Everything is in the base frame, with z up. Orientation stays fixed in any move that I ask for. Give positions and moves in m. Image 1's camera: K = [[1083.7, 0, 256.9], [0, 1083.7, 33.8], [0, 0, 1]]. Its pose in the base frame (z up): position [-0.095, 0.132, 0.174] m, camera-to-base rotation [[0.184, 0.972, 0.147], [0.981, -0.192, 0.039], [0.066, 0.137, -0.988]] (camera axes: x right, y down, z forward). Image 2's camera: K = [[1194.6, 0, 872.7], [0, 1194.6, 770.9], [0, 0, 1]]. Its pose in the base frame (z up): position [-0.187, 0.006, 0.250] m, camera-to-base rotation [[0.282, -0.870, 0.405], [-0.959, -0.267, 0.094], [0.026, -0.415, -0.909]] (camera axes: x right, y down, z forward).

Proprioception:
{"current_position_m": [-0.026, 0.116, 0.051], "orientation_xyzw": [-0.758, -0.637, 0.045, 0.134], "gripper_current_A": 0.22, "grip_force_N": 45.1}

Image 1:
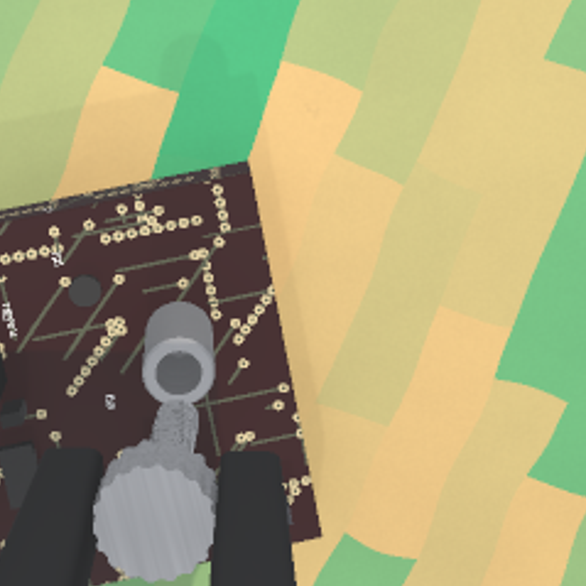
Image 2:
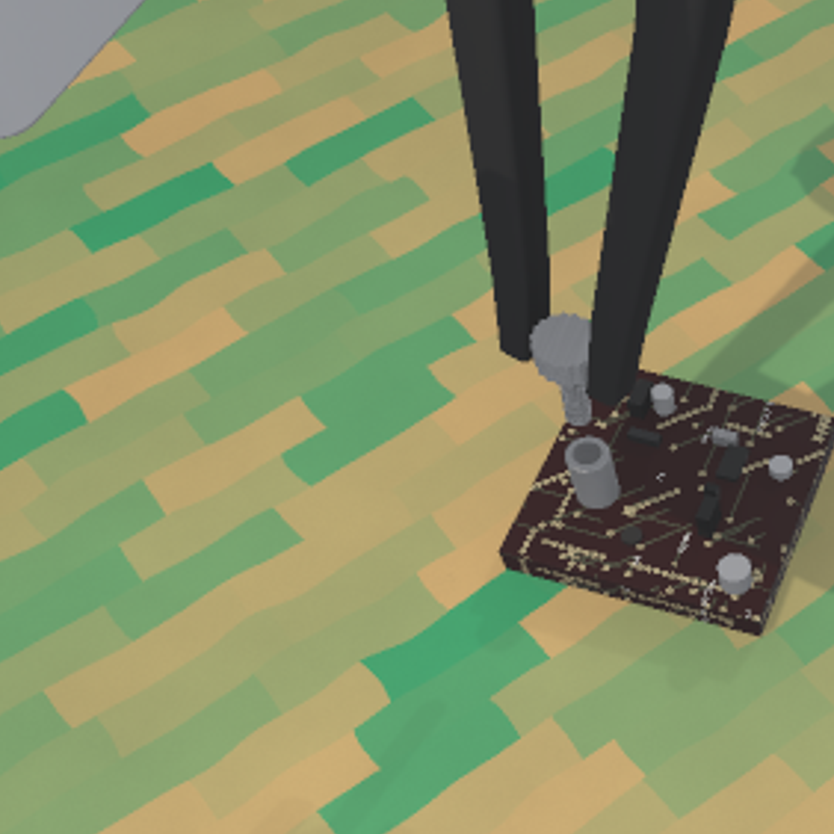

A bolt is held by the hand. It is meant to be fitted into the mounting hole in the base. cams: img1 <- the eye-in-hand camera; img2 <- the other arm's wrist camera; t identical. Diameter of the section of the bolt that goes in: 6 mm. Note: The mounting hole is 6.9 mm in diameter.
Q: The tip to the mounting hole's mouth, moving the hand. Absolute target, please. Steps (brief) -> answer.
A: Now at [-0.026, 0.116, 0.051]
Move by [-0.001, 0.000, -0.012]
x: -0.026 - 0.001 = -0.027
y: 0.116 + 0.000 = 0.116
z: 0.051 - 0.012 = 0.039
Answer: [-0.027, 0.116, 0.039]
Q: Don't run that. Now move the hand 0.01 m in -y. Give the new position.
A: [-0.026, 0.106, 0.051]
